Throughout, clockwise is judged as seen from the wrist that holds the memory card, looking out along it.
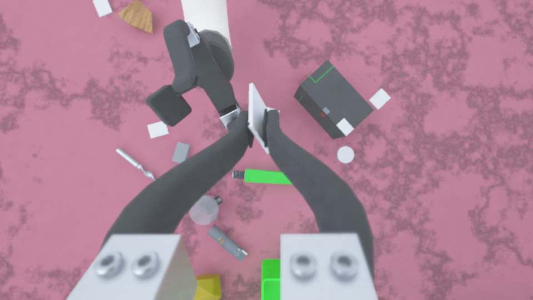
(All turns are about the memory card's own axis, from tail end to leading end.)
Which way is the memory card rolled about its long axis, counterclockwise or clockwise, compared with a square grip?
Counterclockwise
